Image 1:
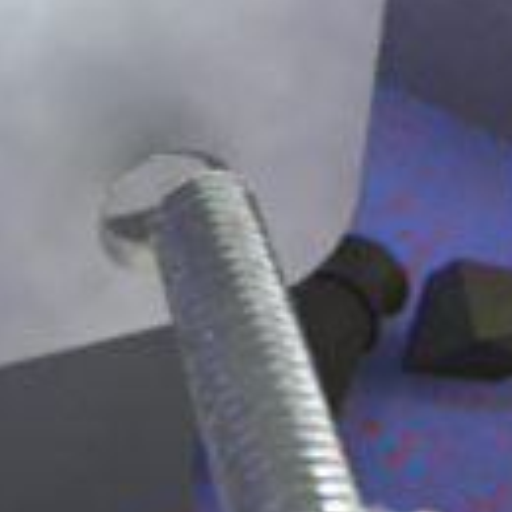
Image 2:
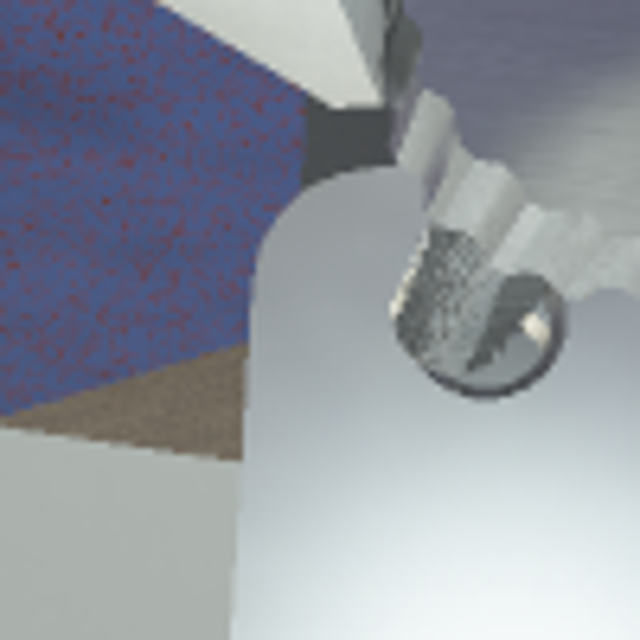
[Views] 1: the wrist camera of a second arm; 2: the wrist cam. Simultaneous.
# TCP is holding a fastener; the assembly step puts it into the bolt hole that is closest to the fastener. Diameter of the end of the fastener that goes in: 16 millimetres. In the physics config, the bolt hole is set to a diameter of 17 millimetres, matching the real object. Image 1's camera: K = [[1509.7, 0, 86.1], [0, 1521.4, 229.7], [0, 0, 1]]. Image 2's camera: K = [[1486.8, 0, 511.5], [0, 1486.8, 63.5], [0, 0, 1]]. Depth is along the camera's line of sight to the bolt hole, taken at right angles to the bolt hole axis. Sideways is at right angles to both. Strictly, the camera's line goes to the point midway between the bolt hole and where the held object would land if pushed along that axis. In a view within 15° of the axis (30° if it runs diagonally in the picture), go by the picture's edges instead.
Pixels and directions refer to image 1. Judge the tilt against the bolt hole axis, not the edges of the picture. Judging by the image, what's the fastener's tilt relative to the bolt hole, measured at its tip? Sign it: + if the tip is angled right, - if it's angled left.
11°
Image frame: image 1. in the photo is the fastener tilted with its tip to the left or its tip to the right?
right
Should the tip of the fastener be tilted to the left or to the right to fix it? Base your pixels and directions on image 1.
The tip should be tilted to the left.
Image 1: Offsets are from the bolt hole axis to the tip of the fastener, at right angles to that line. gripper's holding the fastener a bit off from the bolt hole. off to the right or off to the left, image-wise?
to the right
